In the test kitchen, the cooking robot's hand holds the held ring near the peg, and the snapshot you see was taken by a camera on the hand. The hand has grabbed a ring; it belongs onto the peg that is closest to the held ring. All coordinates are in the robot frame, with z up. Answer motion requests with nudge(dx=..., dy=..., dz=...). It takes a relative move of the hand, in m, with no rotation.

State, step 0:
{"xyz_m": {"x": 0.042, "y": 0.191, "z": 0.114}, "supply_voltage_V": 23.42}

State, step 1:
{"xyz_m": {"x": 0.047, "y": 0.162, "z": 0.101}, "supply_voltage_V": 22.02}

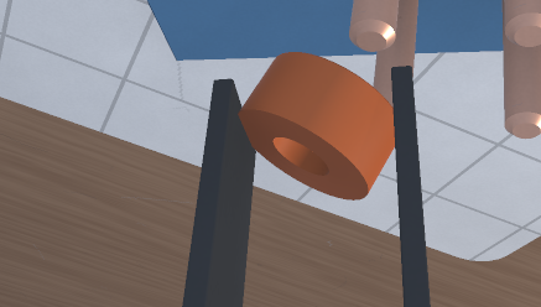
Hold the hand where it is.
nudge(dx=0.000, dy=0.000, dz=0.000)

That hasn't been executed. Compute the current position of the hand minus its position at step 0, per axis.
{"x": 0.005, "y": -0.029, "z": -0.013}
